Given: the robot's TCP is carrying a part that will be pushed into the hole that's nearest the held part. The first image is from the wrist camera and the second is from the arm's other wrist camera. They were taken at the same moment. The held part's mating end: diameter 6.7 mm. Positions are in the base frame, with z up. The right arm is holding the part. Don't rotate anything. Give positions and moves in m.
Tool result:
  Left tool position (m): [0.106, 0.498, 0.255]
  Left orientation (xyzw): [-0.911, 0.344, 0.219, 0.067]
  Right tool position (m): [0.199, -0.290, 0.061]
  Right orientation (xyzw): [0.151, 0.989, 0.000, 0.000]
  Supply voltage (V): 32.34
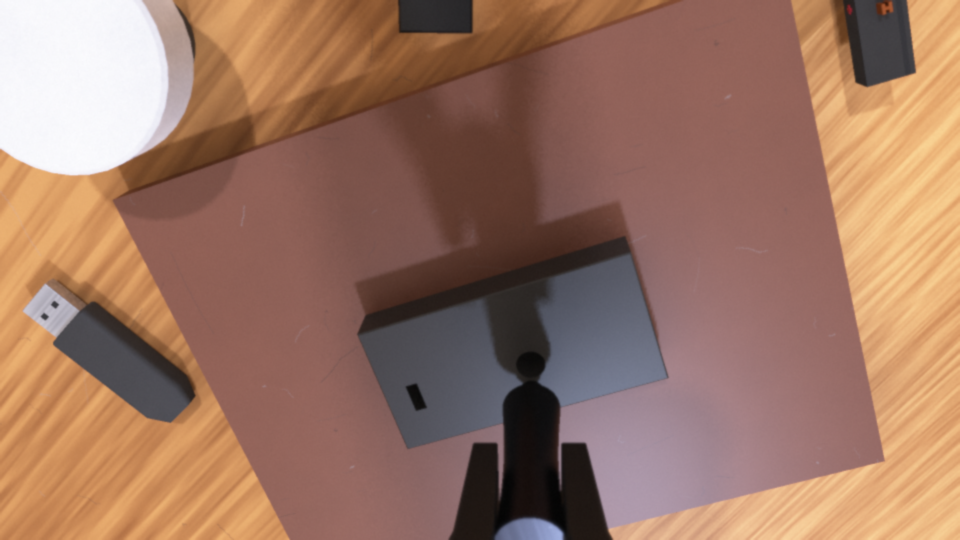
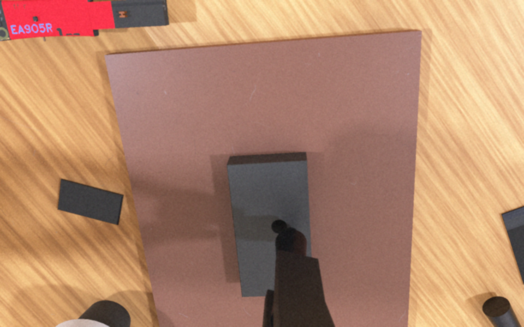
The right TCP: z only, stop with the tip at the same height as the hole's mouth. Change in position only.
[0.000, 0.000, -0.003]
